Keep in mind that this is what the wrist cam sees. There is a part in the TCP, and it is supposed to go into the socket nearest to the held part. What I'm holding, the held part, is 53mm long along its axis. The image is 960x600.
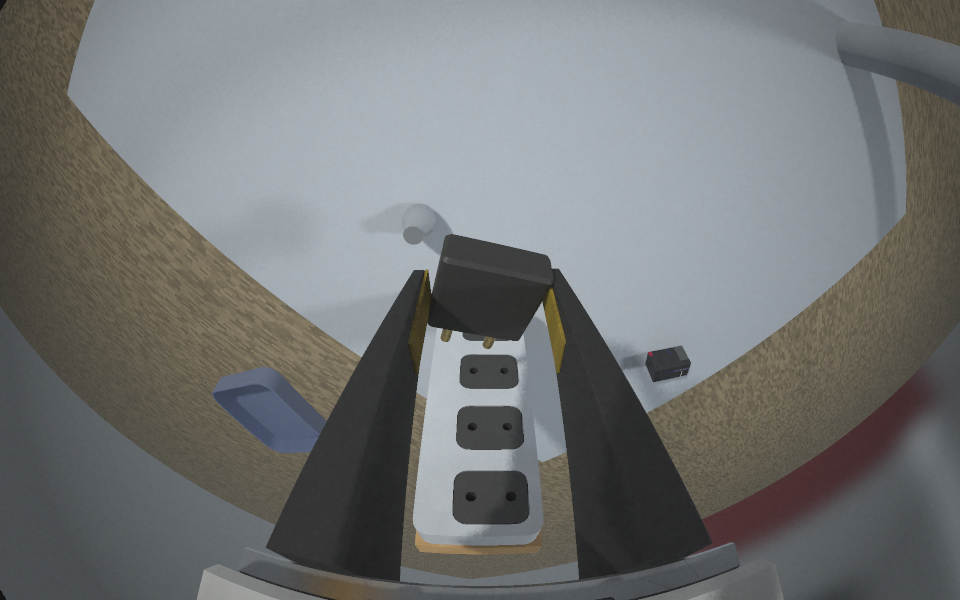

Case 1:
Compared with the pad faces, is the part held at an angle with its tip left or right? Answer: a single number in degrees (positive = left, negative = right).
+15.5
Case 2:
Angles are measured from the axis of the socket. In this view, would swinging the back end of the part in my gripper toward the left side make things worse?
No
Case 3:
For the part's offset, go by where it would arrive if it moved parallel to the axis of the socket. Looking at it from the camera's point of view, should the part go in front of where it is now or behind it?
front
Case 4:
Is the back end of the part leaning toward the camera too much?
Yes
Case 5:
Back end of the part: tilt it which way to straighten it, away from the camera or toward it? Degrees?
Away from the camera, 12.2°
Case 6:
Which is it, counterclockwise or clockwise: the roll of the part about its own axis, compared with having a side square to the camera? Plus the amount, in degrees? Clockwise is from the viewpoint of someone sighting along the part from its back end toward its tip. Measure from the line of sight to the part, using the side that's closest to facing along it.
14.8° counterclockwise
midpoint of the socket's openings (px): [489, 426]
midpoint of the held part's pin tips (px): [466, 342]
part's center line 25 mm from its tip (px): [480, 307]
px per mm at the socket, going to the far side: 1.5
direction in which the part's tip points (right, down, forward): [-0.26, 0.63, 0.73]
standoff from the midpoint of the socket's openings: 56.1 mm
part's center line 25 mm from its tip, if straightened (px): [464, 296]
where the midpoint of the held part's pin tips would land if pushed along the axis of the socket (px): [469, 414]
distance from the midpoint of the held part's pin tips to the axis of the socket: 14.2 mm
